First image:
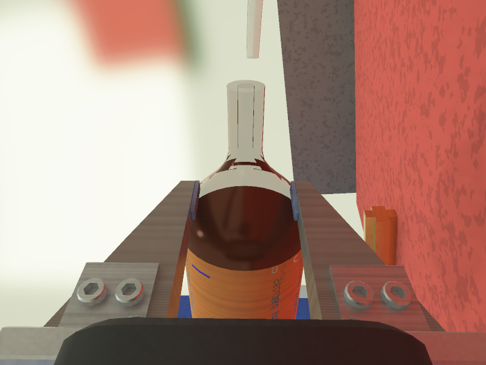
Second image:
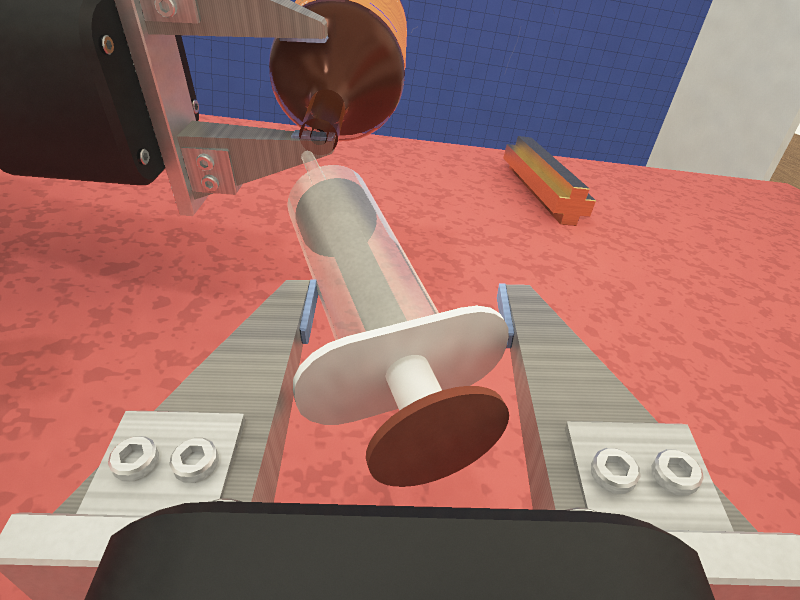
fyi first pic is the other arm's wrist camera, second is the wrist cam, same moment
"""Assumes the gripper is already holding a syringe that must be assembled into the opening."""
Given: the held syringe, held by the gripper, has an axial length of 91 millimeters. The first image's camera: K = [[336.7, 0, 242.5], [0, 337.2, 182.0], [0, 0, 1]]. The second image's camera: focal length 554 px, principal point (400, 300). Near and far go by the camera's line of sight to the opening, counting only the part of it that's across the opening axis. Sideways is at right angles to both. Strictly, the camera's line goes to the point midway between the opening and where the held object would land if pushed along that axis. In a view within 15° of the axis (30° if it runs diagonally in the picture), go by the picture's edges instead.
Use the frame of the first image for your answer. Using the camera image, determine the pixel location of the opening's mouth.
(245, 85)
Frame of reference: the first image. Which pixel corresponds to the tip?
(252, 57)
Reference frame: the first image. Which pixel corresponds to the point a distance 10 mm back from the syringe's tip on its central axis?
(254, 15)
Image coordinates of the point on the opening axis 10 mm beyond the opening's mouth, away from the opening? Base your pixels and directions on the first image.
(246, 47)
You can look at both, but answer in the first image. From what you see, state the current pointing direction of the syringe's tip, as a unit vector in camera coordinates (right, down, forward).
[-0.05, 0.97, 0.22]
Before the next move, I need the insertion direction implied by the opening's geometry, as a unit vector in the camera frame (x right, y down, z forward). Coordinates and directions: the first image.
[0.00, 0.83, 0.56]
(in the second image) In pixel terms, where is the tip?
(307, 156)
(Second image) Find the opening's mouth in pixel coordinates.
(318, 137)
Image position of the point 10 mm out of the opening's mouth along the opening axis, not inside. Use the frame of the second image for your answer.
(313, 154)
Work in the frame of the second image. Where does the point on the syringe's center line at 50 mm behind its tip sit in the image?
(363, 276)
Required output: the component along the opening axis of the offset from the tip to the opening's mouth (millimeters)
7.9 mm
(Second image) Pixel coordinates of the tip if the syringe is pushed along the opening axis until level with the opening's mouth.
(311, 142)
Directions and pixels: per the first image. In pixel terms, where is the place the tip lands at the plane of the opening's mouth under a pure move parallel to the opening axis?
(251, 88)
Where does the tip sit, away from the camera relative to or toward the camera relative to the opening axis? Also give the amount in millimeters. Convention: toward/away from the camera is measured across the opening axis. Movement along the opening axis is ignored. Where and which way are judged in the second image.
Away, 2.2 mm
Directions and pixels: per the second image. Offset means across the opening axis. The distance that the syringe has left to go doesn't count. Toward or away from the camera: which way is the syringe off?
Away from the camera
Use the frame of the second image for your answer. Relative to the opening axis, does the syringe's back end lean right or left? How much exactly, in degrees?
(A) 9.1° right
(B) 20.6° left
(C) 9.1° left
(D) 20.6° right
D
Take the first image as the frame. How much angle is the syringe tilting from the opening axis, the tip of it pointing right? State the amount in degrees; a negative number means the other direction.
-2.1
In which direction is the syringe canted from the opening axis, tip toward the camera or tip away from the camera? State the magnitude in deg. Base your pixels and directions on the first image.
Toward, 21.2°
